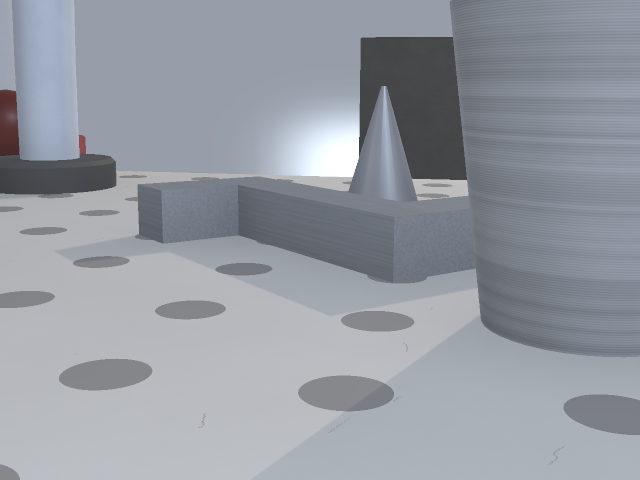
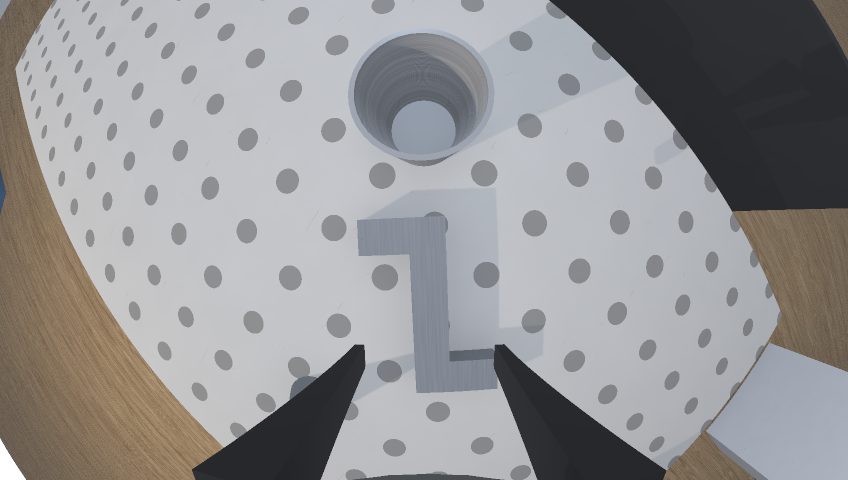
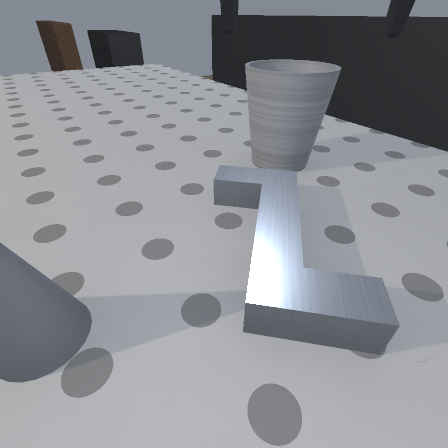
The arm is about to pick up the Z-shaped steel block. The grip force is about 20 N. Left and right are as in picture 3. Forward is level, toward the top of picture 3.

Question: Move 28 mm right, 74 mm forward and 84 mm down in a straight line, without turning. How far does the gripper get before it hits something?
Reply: All the way
